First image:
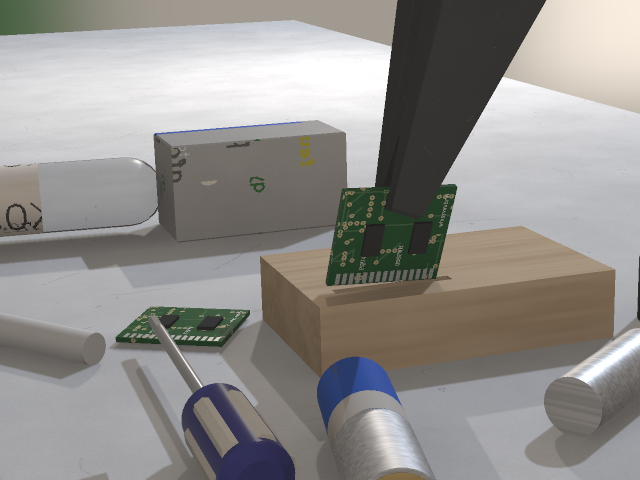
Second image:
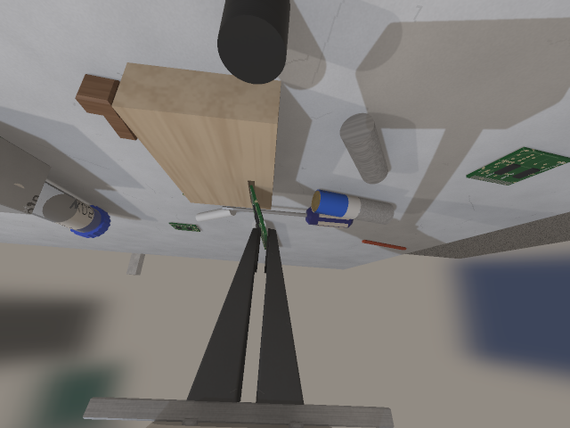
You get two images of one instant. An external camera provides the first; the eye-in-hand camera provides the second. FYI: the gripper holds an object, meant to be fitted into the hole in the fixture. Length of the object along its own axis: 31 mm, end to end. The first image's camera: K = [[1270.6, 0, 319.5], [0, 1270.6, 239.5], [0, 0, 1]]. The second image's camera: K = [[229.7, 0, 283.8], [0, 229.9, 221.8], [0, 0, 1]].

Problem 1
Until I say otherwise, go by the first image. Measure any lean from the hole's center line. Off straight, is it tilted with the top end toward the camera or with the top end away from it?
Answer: Top toward
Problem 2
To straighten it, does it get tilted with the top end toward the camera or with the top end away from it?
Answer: Top away
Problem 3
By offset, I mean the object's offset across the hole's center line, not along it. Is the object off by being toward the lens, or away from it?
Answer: Toward the lens, 1.1 mm.
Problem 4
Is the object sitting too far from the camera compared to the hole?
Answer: No
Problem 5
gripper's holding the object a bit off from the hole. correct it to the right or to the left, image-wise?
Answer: to the right
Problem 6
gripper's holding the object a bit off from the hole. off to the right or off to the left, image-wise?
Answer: to the left
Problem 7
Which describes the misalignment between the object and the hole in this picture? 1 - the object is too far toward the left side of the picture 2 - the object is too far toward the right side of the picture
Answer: 1
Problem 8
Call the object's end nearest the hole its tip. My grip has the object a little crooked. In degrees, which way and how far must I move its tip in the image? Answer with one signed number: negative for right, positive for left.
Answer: -11°
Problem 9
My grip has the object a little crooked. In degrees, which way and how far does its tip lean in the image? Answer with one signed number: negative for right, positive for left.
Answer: 11°
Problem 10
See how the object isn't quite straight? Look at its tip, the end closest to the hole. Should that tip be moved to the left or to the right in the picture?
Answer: Right
